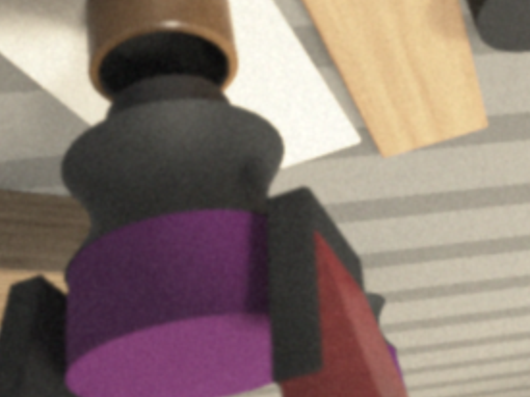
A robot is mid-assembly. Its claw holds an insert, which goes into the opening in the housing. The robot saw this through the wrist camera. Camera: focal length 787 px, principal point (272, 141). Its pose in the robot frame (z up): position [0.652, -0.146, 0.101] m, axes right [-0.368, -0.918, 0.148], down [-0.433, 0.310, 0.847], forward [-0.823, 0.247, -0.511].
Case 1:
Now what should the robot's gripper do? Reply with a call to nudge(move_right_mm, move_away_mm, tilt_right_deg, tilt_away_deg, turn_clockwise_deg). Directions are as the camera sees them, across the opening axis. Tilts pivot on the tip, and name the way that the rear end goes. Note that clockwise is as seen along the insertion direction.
nudge(0.0, 0.1, -1, 2, 0)

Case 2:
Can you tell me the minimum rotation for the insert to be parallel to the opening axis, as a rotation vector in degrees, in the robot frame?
[-2, -1, 0]

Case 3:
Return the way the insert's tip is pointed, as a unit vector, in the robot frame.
[-0.02, 0.03, -1.00]

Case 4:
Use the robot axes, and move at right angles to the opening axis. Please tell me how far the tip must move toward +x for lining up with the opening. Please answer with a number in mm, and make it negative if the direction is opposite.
0.0

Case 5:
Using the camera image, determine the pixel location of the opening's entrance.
(165, 73)

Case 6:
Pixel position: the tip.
(169, 112)

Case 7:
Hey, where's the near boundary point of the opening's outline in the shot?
(161, 33)

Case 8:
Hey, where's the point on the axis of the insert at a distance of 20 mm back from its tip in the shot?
(182, 216)

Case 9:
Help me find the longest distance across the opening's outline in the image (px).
125 px

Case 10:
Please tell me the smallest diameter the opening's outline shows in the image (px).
75 px

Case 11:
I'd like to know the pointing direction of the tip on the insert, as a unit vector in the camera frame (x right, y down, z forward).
[-0.17, -0.83, 0.54]

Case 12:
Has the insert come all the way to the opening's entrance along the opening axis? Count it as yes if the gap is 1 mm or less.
no

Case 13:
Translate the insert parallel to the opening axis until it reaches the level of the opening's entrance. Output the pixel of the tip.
(165, 73)
